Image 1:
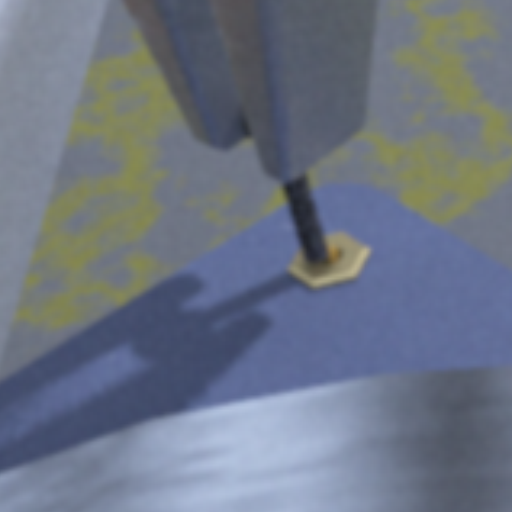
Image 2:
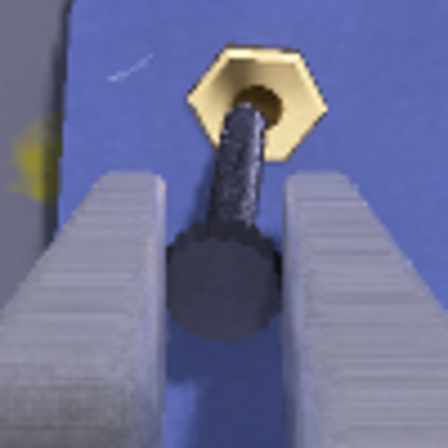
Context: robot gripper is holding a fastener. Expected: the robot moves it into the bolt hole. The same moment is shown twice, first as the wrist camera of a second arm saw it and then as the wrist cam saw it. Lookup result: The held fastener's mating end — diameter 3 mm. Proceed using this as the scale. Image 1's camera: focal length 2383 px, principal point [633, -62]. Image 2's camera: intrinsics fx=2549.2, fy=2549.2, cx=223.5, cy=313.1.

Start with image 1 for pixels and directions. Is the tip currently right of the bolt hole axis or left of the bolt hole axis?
left
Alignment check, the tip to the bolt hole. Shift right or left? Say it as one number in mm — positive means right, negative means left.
+1.2
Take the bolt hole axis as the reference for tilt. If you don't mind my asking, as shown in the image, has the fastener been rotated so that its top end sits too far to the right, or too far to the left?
Its top end sits 3° too far to the left.
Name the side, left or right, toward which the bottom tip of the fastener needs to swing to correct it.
left
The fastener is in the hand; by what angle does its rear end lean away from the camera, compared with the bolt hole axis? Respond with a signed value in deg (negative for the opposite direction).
+3
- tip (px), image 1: [316, 255]
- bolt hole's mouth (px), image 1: [328, 255]
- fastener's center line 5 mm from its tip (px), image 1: [305, 218]
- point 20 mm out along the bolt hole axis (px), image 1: [296, 104]
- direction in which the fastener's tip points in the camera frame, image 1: [0.17, 0.86, 0.49]
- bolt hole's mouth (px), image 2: [257, 109]
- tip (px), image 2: [245, 123]
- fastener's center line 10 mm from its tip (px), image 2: [233, 204]
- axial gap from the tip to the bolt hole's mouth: 0.3 mm
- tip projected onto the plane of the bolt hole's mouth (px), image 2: [245, 121]
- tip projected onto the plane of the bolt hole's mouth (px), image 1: [316, 257]
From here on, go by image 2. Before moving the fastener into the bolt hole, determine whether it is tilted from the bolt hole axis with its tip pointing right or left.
right
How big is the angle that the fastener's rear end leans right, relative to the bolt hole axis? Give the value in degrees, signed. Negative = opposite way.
-5
